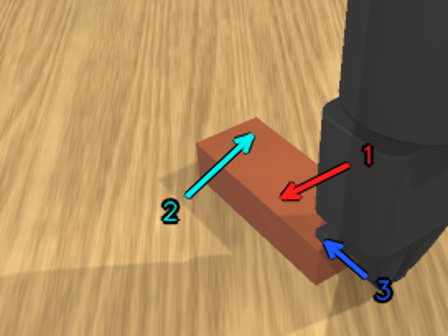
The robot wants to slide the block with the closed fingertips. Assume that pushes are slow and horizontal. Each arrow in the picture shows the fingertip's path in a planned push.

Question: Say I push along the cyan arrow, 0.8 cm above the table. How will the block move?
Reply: It slides, and turns clockwise by about 40° (seen from above).
